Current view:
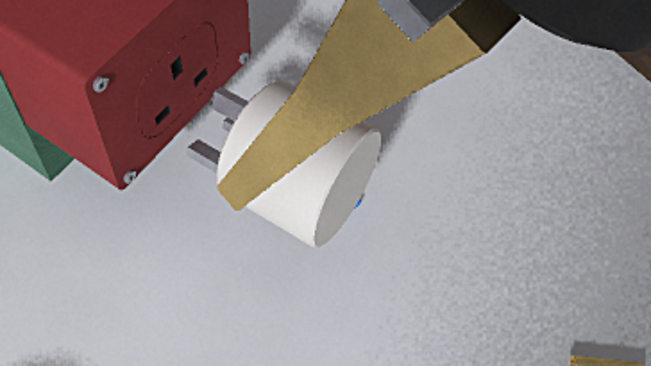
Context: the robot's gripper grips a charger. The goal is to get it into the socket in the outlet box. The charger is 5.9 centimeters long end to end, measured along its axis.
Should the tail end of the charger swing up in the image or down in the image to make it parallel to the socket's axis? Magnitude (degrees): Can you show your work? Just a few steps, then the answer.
Leading end at [212, 113]
50 mm back along its center line: [327, 177]
If it were straight, that would be at [325, 182]
The difference has a component of 5.6 px up in the image
At about 2.9 px/mm, that's 5.6 / 2.9 = 1.9 mm
Its tail end leans asin(1.9 / 50) = 2° that way, so its leading end points down in the image
=> 2 deg down
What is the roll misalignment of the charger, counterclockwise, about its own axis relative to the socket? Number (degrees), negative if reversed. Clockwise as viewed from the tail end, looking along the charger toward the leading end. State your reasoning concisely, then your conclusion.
Across its leading end, its midline runs from [209, 137] to [216, 88]
Matched to the socket, that would run from [215, 130] to [209, 94]
So it's rolled about 21° clockwise
=> -21
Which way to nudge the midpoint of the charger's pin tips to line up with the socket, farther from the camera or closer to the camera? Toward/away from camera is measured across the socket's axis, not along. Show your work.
Leading end at [212, 113], socket at [179, 80]
Gap along the axis ≈ 15.1 mm
Pushed straight in, it lands at [181, 94]
Its miss has a component of 9.0 px farther from the camera
Scale that way ≈ 1.22 px/mm
Offset = 9.0 / 1.22 = 7.4 mm
=> closer
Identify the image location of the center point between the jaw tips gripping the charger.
[267, 165]
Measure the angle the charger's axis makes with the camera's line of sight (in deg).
65
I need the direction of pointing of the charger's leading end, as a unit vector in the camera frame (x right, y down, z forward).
[-0.83, -0.42, 0.37]
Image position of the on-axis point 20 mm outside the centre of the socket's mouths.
[221, 106]
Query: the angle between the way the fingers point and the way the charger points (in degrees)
64
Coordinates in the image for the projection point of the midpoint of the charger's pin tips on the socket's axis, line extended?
[211, 100]
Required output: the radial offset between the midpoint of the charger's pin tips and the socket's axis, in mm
8.3
